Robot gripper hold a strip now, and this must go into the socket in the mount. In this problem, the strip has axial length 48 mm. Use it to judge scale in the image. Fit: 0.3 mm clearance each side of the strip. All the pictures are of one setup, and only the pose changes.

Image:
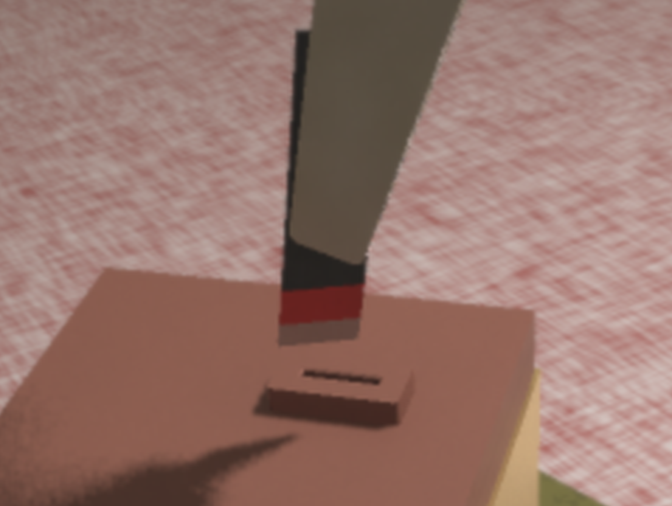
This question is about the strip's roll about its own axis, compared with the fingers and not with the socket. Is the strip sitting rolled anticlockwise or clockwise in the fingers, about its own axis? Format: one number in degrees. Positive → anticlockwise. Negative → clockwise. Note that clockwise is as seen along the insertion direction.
28
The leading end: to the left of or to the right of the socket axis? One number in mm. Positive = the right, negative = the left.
-2.6
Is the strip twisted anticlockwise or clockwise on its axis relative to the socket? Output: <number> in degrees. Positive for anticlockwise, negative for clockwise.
28
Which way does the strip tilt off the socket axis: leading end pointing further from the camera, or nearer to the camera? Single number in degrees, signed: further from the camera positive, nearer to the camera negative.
14

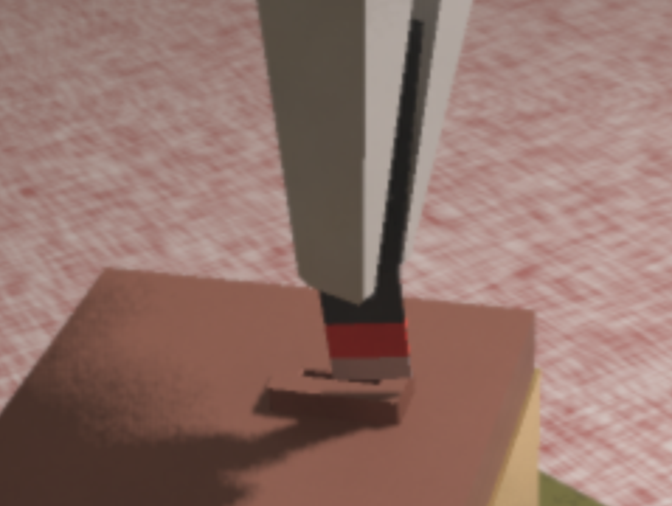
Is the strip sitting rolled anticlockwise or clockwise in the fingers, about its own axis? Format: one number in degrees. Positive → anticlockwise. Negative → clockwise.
24
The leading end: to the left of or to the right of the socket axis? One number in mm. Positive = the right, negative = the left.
4.4
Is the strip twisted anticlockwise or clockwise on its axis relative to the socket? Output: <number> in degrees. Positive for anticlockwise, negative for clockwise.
11
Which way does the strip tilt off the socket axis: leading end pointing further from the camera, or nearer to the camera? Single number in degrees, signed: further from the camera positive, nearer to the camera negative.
8
